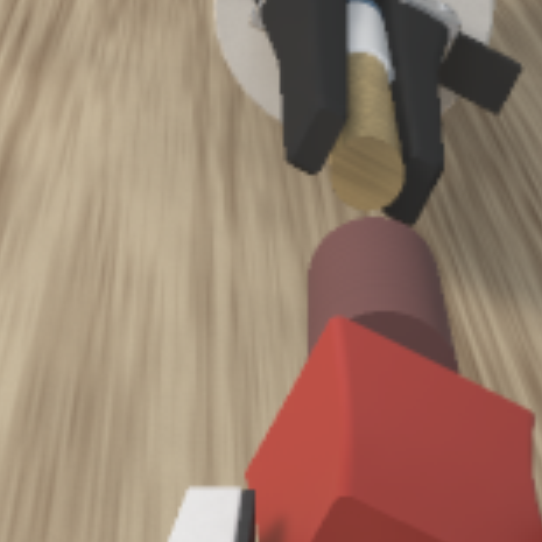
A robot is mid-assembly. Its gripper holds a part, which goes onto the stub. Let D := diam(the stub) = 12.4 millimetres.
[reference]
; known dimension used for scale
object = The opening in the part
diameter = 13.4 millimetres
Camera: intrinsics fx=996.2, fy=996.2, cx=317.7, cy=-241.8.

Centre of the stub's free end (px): (367, 173)
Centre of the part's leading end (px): (373, 278)
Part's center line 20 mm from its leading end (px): (382, 376)
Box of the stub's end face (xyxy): [330, 136, 404, 210]
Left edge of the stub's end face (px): (330, 176)
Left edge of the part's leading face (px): (307, 283)
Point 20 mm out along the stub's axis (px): (371, 229)
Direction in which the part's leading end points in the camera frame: [0.00, -0.09, 1.00]
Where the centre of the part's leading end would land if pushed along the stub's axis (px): (367, 206)
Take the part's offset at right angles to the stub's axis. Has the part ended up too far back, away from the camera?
Yes
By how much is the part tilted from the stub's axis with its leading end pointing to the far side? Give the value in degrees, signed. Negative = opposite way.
-6
